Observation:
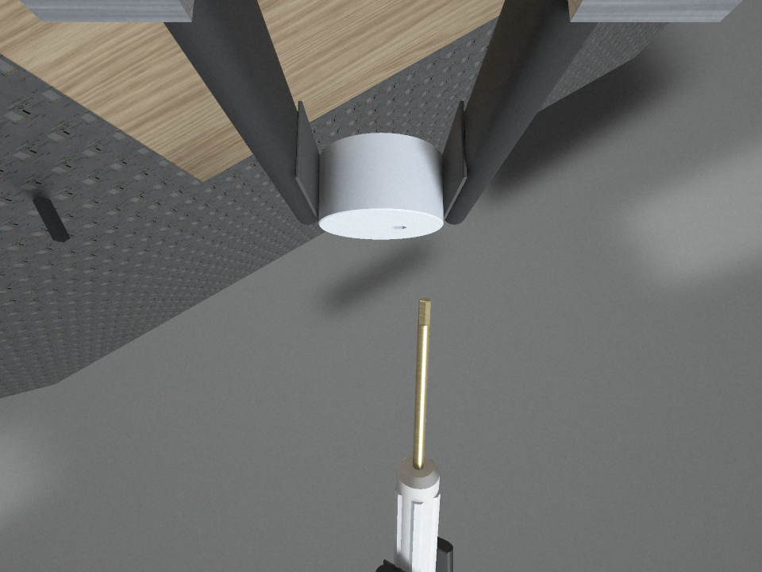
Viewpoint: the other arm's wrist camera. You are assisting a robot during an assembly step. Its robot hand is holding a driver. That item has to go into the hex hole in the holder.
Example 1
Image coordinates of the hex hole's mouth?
(398, 227)
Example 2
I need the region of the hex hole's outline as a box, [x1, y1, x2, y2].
[391, 225, 406, 229]
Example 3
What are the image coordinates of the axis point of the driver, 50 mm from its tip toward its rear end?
(420, 411)
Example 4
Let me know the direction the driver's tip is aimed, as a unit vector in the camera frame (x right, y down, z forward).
[0.00, -0.96, -0.28]
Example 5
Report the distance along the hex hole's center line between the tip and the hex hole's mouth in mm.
25.1 mm
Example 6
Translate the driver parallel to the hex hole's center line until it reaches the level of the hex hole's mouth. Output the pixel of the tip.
(424, 235)
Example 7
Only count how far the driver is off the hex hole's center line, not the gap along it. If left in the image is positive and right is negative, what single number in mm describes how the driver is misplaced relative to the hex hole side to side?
-9.4 mm
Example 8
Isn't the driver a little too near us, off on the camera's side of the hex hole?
No
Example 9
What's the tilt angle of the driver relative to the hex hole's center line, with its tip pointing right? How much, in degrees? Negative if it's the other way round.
+2
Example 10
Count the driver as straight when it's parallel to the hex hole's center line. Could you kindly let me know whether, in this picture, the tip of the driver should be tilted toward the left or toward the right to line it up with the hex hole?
The tip should be tilted toward the left.
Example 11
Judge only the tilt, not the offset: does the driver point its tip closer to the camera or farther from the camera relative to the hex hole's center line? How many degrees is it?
closer, 20°
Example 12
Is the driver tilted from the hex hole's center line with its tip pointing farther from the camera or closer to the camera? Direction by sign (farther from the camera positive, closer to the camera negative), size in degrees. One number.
-20
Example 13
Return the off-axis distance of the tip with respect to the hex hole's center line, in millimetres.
16.2 mm
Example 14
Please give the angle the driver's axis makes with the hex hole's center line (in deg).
20°
